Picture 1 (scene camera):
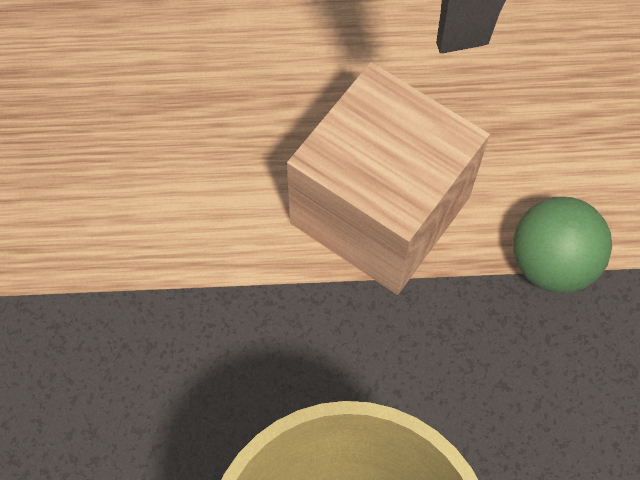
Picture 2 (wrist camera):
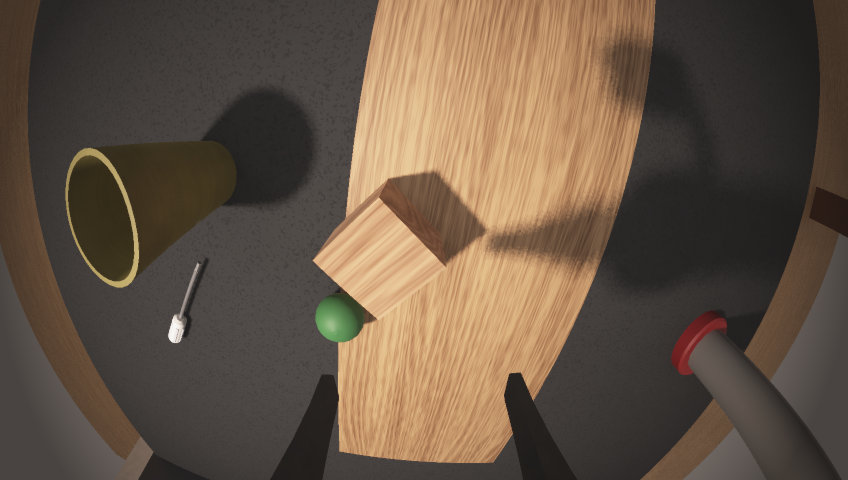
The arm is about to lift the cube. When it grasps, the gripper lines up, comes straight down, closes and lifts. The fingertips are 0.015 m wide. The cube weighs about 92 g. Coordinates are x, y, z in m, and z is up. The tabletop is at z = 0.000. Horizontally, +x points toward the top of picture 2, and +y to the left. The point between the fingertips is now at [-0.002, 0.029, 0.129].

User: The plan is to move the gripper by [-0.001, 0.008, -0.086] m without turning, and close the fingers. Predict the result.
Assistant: A finger hits the cube on the way in.
